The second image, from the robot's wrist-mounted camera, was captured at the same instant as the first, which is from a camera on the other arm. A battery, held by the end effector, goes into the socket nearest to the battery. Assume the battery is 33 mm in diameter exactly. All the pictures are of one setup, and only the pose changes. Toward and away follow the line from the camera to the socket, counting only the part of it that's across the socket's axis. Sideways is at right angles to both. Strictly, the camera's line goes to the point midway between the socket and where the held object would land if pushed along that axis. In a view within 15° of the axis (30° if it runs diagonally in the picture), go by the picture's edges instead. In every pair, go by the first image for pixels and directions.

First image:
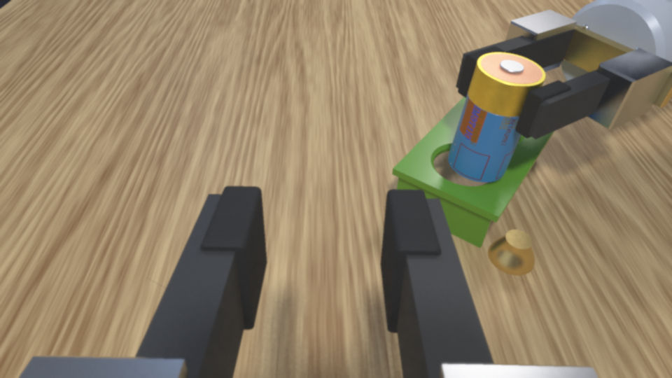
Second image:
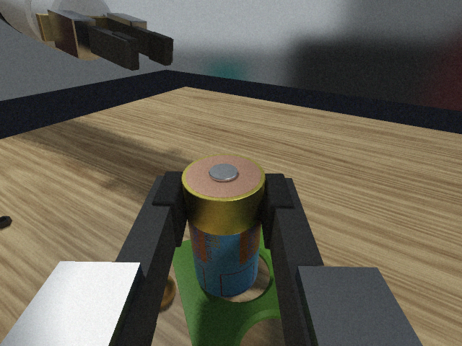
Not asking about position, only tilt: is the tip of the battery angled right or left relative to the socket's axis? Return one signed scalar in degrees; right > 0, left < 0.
-3
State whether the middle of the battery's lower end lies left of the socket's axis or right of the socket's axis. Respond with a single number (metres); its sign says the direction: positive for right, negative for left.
0.0063
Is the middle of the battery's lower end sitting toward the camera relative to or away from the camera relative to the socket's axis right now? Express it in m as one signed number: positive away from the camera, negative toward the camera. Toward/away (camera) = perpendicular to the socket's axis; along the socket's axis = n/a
-0.0018

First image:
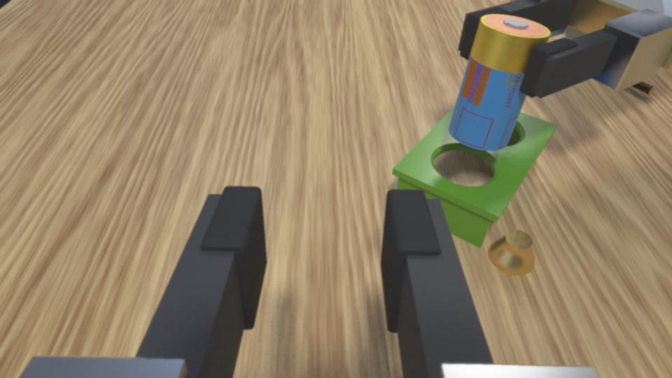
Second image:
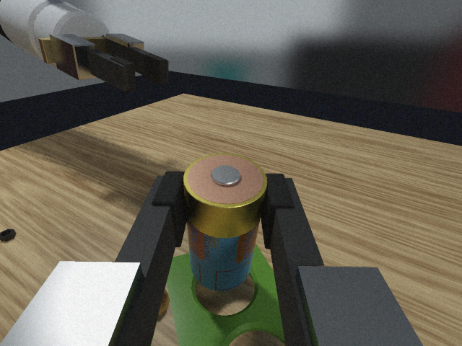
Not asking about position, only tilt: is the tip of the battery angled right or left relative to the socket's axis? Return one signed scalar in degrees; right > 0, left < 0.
-2
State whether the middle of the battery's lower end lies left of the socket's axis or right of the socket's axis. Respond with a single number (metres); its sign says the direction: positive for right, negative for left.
0.0026
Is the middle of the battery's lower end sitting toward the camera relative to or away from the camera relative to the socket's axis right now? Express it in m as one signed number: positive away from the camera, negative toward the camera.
-0.0003
